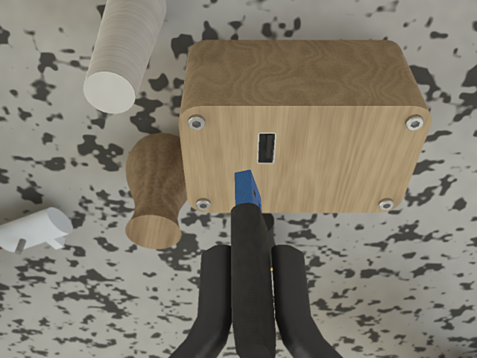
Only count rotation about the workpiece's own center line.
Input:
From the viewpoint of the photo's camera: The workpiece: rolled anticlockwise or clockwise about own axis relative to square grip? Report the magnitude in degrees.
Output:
Anticlockwise, 15°
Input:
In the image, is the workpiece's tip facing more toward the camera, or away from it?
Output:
Away
